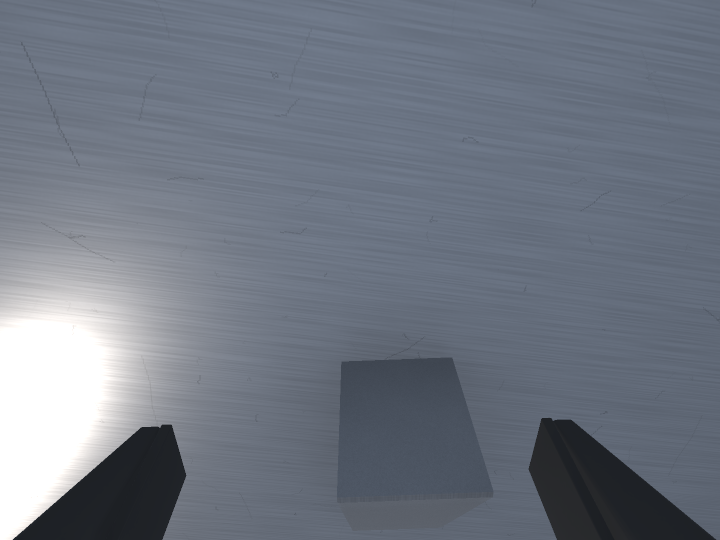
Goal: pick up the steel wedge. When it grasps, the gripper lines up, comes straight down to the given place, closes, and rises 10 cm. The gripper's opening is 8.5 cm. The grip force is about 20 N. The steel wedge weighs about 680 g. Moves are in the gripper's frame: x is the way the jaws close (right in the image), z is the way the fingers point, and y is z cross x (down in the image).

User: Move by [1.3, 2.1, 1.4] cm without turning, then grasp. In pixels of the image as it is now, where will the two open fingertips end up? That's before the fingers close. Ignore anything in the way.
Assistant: [254, 459] and [547, 454]

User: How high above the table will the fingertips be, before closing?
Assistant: 2.9 cm

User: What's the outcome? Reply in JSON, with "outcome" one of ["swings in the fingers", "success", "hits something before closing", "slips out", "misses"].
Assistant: {"outcome": "success"}
